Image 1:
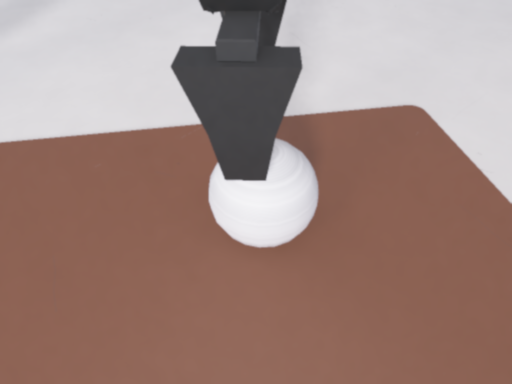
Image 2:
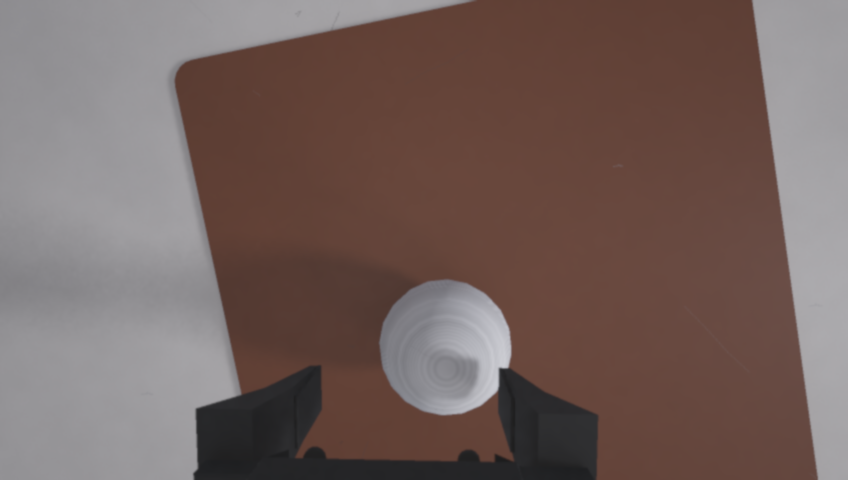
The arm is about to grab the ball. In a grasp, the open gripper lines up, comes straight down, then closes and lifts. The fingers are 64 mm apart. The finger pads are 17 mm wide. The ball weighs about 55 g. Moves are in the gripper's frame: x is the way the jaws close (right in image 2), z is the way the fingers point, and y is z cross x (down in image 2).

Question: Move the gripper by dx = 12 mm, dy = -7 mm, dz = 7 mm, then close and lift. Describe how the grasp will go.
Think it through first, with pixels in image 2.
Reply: Open fingertips: (357, 361) and (526, 363)
Their height above the table: 50 mm
Way in: clear.
The fingers overlap it by 6 mm from their tips.
They meet a corner or a slope.
That's too steep for friction to hold.
Answer: It slips out of the fingers as they lift.

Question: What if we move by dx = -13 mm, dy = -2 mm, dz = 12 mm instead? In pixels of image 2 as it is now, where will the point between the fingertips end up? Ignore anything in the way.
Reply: (379, 368)

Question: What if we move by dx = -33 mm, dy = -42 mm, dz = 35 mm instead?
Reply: (340, 261)

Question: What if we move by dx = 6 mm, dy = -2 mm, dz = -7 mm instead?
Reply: (425, 391)

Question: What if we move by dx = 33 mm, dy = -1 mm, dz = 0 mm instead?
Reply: (500, 386)
